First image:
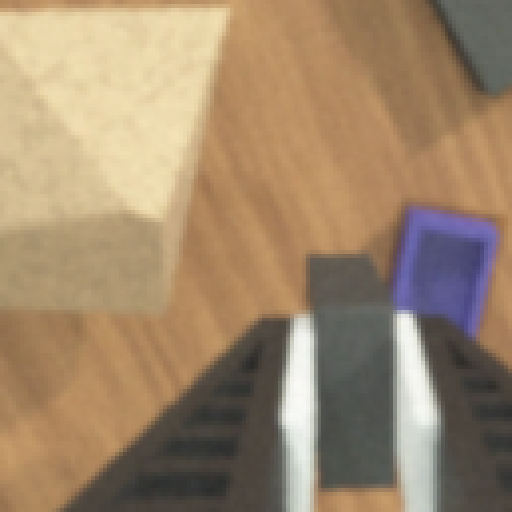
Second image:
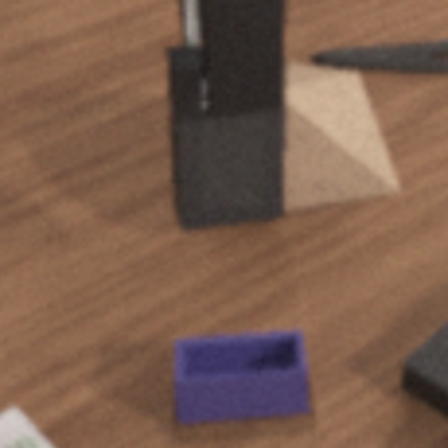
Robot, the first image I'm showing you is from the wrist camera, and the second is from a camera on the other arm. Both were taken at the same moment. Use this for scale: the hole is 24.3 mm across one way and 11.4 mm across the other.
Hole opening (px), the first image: (438, 305)
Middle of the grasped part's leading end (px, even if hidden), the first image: (338, 327)
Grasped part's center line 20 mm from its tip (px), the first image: (346, 360)
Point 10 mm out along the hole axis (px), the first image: (443, 320)
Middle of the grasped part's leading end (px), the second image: (228, 214)
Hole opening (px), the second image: (240, 355)
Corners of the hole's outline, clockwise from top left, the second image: (183, 343), (294, 335), (298, 367), (183, 376)
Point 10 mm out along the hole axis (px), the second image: (237, 318)
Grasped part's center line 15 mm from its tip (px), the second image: (228, 155)
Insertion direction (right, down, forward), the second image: [-0.03, 0.83, 0.56]
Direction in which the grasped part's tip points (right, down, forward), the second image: [-0.08, 0.80, 0.59]
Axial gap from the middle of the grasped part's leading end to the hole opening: 0.025 m
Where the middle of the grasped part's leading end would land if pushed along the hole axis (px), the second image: (235, 308)
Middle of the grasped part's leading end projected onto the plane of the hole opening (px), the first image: (337, 289)
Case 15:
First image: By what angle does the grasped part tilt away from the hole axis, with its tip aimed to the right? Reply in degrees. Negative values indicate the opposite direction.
-3
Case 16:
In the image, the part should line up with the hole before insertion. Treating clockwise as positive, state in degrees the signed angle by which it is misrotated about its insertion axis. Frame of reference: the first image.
-11°
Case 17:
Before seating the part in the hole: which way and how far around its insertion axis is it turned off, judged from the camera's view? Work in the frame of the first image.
counterclockwise 11°
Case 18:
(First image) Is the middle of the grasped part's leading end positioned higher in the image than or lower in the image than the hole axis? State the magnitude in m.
0.003 m higher
